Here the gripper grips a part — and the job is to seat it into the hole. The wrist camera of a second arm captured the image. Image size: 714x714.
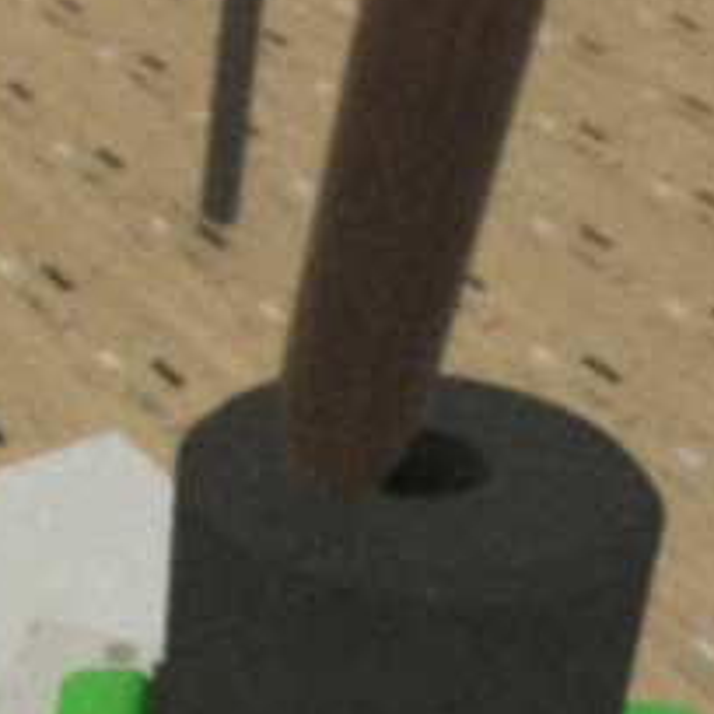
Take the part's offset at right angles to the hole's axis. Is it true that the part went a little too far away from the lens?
No
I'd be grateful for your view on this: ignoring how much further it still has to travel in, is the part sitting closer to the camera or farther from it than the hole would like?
closer
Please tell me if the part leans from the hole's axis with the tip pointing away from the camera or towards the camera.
away
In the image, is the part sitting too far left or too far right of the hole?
Left
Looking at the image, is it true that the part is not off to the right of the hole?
Yes
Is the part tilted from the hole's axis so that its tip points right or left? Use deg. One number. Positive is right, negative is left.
-6
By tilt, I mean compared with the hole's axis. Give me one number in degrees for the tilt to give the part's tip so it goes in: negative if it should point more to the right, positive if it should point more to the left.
-6°
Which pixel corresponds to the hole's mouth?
(406, 459)
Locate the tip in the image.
(333, 468)
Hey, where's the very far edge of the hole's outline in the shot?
(409, 424)
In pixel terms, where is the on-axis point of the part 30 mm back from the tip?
(451, 3)
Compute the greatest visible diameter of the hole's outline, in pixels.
169 px
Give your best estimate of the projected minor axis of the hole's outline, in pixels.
72 px
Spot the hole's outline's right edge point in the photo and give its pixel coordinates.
(490, 468)
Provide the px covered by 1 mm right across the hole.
15.0
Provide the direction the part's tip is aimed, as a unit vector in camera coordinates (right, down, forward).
[-0.15, 0.73, 0.67]
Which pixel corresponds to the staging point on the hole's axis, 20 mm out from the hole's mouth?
(445, 166)
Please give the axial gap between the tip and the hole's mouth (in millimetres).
4.0 mm
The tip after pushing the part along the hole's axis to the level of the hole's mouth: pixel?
(327, 527)
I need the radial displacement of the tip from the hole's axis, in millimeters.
11.9 mm
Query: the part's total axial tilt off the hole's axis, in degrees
14 degrees
